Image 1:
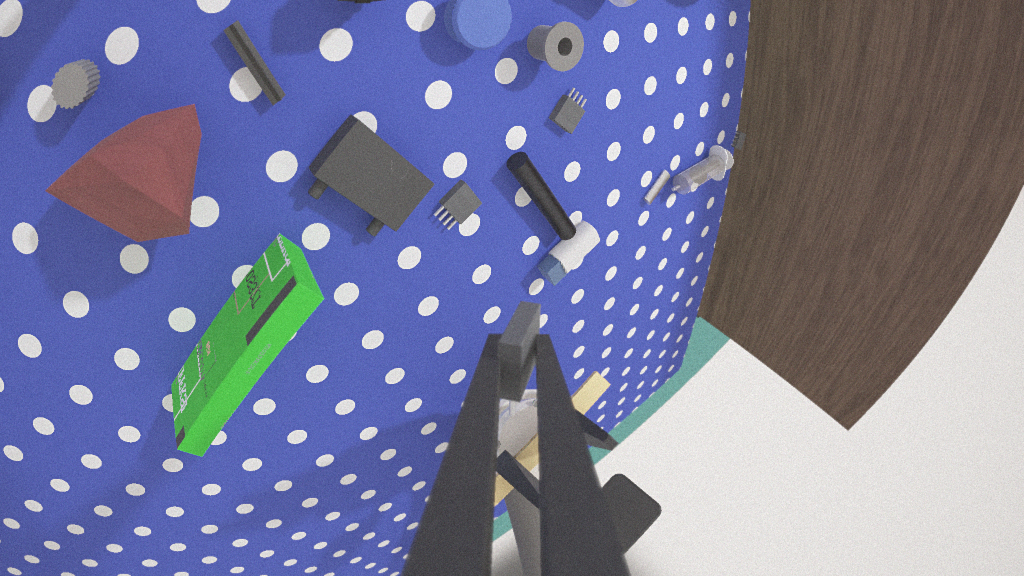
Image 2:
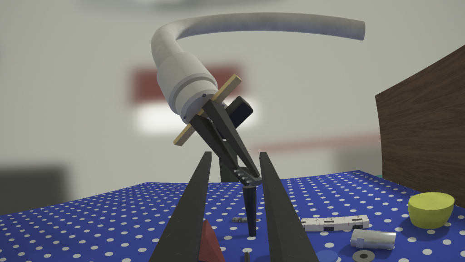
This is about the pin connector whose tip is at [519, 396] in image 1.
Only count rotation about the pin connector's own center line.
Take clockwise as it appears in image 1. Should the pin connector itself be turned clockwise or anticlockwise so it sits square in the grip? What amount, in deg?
15° anticlockwise

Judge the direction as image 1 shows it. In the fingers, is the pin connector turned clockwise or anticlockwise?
Clockwise

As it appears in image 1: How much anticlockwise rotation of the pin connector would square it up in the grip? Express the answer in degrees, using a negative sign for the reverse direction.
15

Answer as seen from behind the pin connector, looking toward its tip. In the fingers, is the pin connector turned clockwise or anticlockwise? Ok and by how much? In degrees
15° clockwise
